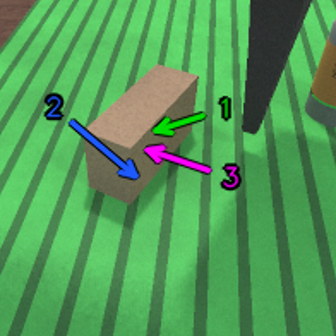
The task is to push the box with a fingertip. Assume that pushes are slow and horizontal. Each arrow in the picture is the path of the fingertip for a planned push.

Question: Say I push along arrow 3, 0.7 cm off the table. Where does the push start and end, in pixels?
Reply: From [208, 170] to [147, 149]

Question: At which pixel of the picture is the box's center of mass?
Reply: [144, 130]

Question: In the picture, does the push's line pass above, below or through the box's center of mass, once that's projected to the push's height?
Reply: Through it

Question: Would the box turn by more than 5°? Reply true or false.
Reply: false
